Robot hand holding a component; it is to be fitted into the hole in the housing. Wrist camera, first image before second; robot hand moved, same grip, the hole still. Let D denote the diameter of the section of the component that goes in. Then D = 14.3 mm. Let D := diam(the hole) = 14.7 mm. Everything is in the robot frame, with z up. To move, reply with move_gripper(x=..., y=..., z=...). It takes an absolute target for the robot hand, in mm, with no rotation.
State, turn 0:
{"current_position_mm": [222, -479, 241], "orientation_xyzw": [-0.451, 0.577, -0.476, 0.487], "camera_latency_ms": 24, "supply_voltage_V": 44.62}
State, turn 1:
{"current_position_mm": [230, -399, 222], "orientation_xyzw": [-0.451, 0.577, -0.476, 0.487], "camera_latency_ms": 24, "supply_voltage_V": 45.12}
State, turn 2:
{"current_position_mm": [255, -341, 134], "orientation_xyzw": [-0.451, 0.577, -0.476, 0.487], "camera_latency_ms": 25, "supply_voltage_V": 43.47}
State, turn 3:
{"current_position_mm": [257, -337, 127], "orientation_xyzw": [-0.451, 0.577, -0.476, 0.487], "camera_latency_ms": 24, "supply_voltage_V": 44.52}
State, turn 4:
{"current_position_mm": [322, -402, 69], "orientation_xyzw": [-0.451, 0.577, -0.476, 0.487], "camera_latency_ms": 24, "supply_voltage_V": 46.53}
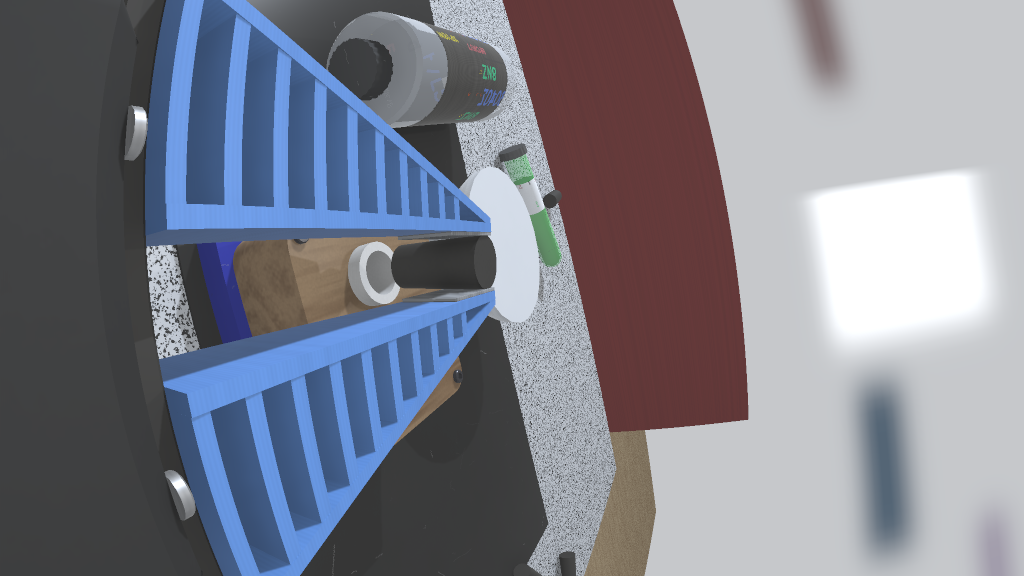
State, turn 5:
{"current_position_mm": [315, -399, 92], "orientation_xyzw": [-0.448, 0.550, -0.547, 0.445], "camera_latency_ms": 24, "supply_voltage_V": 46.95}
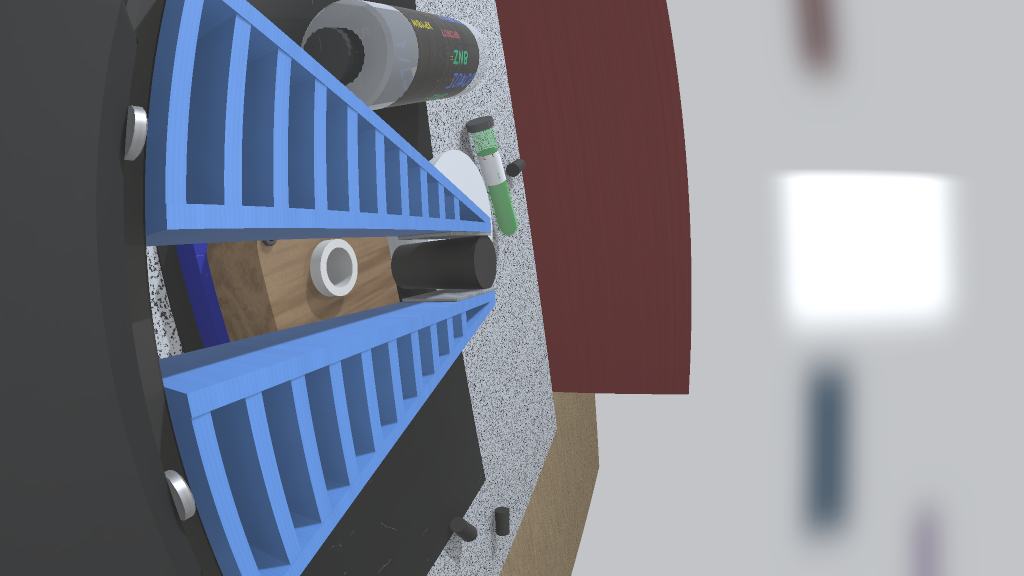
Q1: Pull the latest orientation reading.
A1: [-0.448, 0.550, -0.547, 0.445]
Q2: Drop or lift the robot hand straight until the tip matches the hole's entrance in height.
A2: move_gripper(x=315, y=-399, z=57)
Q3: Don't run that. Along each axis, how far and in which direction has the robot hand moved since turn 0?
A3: [93, 80, -149]
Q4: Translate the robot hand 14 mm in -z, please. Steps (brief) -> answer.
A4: Now at [315, -399, 92]
Move by [0, 0, -14]
x: 315 + 0 = 315
y: -399 + 0 = -399
z: 92 - 14 = 78
Answer: move_gripper(x=315, y=-399, z=78)
